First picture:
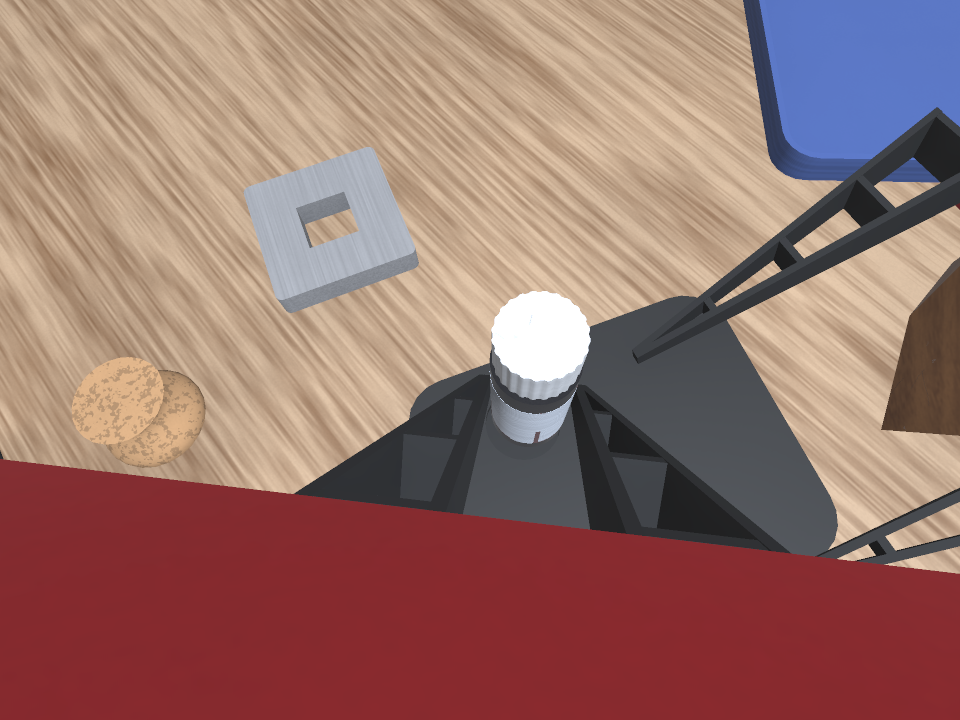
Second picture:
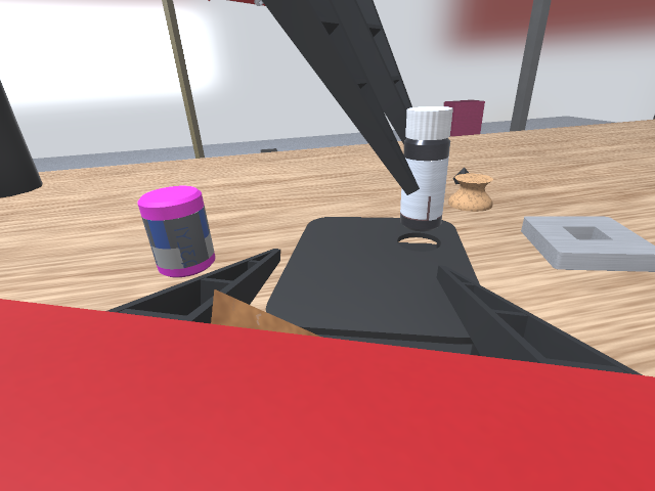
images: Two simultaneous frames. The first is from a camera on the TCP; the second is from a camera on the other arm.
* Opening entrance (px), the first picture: (522, 422)
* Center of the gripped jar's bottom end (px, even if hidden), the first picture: (527, 413)
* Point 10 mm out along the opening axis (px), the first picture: (524, 413)
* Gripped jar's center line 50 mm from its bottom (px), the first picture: (538, 347)
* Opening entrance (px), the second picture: (418, 241)
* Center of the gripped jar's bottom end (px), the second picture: (420, 224)
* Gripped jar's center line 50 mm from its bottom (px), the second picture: (428, 124)
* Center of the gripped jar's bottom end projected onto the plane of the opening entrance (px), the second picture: (418, 242)
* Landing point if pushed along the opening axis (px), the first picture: (525, 422)
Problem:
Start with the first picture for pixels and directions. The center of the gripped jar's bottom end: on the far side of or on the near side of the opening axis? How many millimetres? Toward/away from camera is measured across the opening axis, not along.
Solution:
Far side, 0.3 mm
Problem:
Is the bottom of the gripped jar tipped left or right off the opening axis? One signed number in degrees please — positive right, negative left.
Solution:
0
